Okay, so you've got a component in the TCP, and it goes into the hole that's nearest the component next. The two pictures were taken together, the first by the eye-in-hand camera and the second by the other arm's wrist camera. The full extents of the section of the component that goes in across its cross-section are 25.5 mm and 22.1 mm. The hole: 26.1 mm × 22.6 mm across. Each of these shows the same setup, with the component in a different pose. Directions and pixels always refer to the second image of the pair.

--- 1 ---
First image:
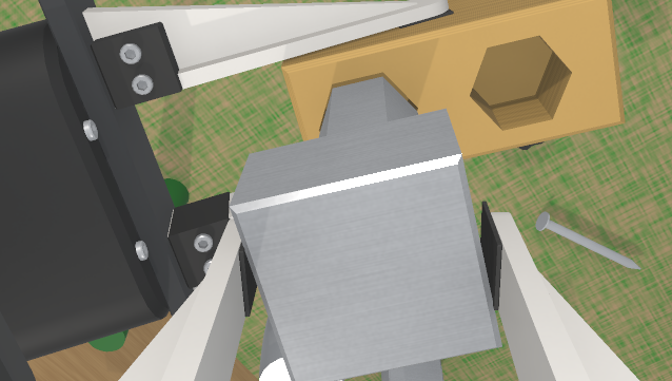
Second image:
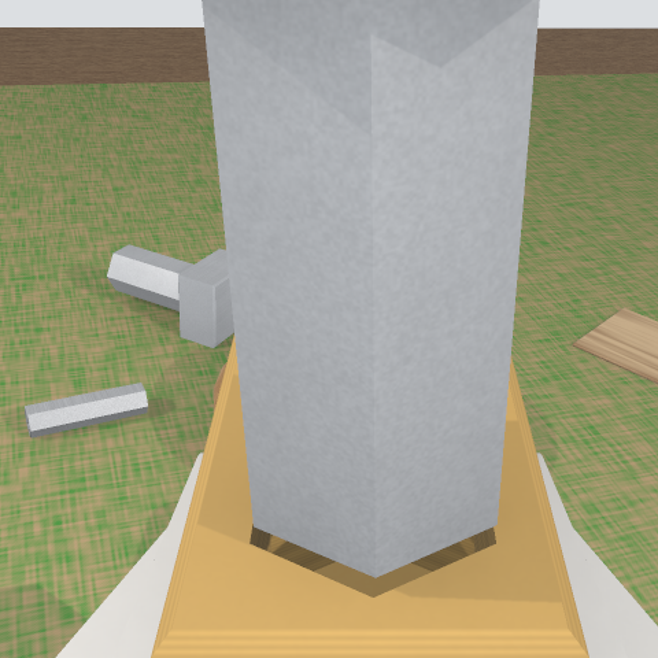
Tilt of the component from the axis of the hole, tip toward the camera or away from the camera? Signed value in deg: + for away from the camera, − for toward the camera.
0
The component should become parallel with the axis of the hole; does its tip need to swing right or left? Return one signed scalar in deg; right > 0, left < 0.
-1
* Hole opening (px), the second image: (372, 496)
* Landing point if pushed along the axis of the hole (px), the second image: (374, 496)

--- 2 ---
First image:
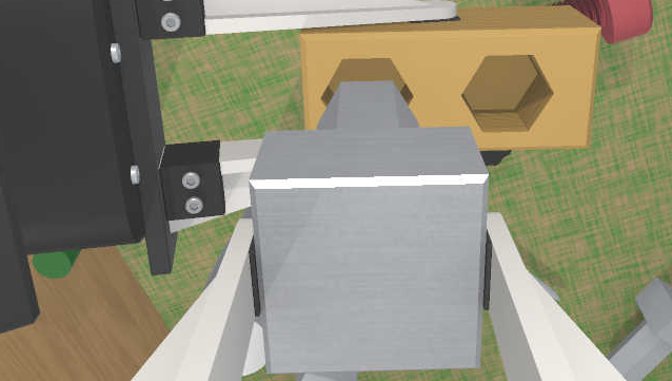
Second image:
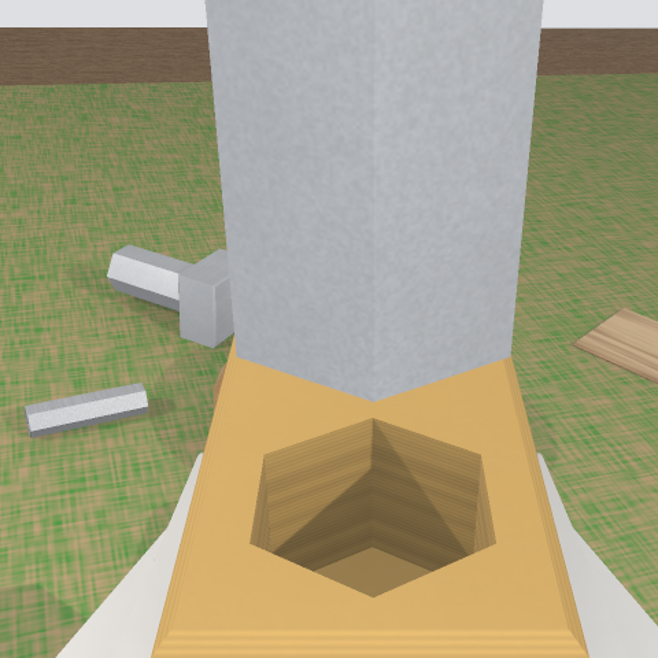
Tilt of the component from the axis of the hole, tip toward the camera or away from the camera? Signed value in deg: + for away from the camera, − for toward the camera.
0
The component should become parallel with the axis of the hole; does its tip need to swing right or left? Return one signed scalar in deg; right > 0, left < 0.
0
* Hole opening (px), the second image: (372, 496)
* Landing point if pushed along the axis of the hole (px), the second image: (372, 496)

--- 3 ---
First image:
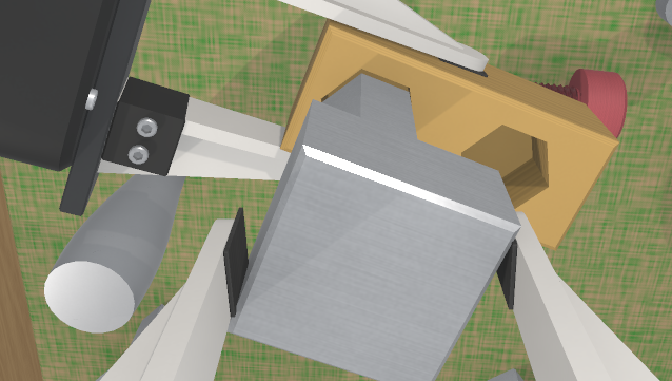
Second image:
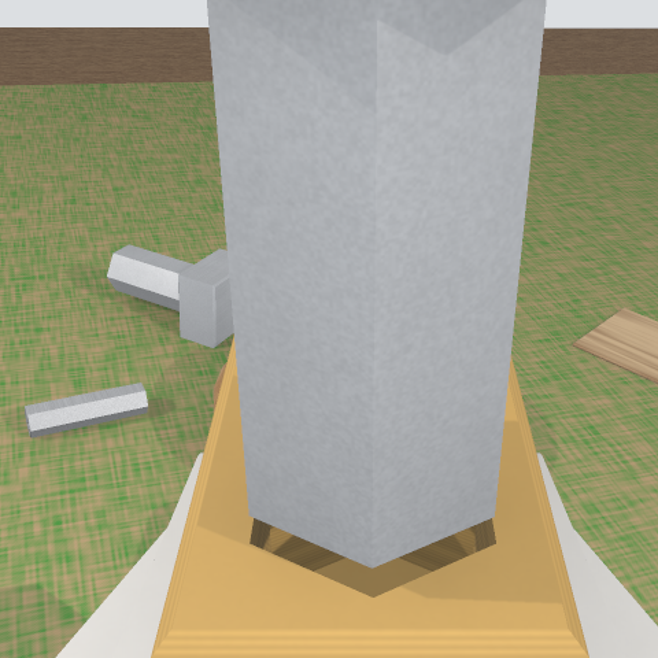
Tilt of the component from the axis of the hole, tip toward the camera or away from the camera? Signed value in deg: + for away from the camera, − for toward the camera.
0
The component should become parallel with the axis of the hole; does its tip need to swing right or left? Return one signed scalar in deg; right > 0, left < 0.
0
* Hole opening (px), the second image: (372, 496)
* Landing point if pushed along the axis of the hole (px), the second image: (371, 497)

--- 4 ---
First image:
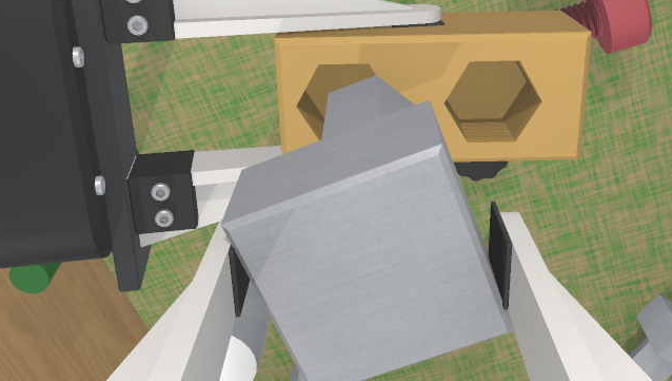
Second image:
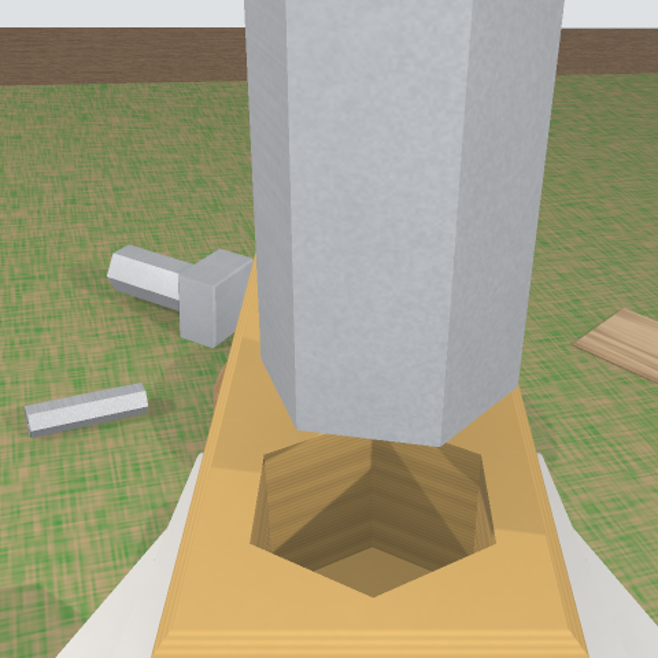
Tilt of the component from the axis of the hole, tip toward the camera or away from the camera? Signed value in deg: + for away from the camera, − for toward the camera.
-1
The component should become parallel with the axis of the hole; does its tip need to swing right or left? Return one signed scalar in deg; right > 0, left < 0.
1
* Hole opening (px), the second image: (372, 496)
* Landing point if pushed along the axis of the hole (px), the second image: (385, 456)

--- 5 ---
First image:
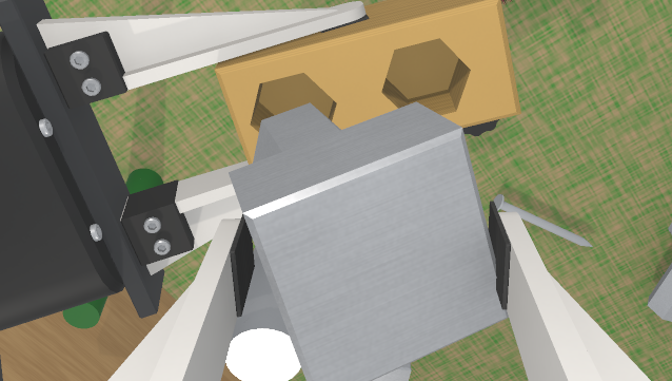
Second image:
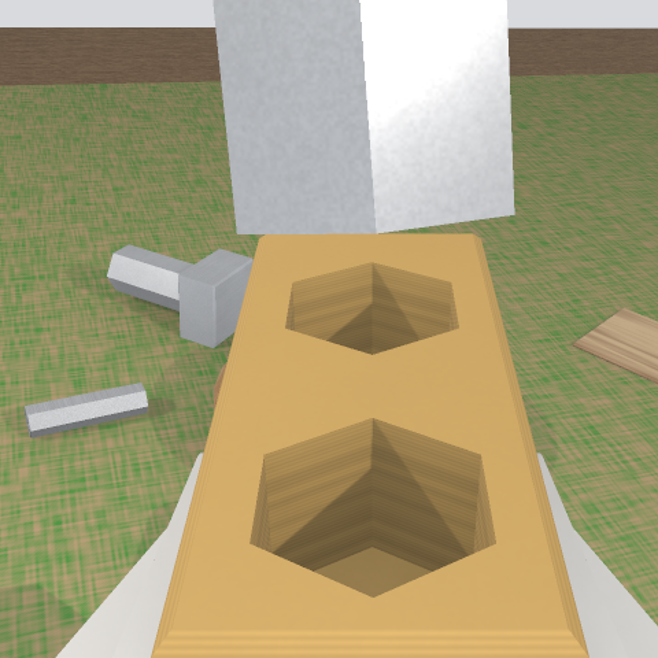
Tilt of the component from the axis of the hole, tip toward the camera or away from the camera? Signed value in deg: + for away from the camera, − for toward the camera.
-18
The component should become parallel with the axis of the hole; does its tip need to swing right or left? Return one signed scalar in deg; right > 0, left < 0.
-4
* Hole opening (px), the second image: (372, 496)
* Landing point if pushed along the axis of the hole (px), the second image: (374, 470)
